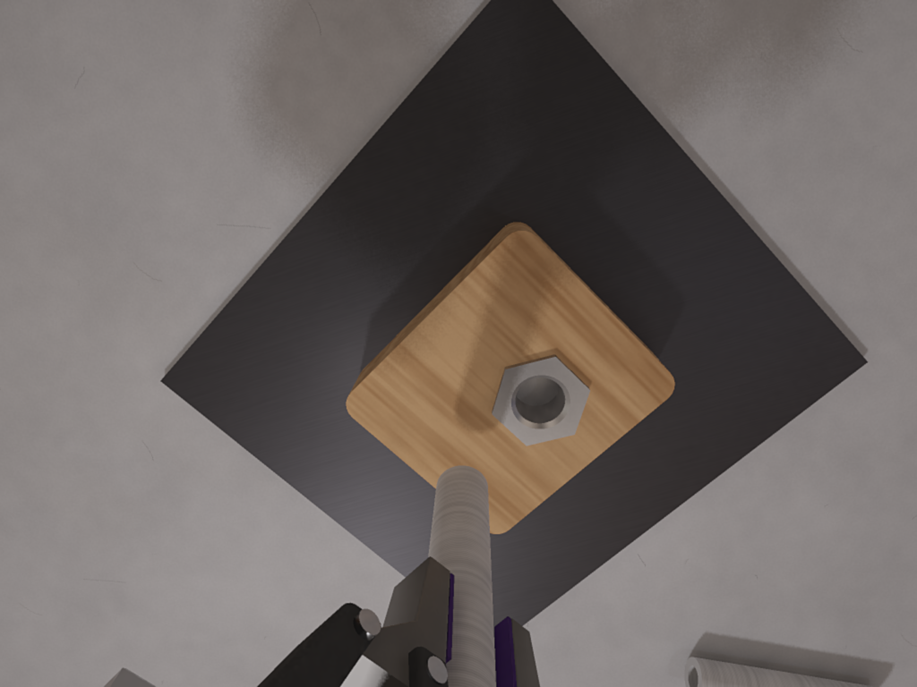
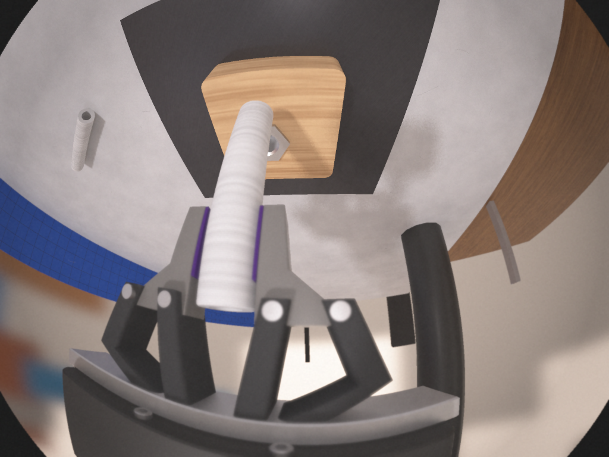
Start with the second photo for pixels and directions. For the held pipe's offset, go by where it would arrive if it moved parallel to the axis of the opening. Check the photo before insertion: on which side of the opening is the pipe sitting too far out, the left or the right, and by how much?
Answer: The left, 7.3 mm
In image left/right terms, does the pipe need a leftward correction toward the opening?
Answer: No
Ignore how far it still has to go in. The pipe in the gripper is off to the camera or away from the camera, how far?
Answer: To the camera, 33.1 mm.
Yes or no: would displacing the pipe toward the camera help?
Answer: No
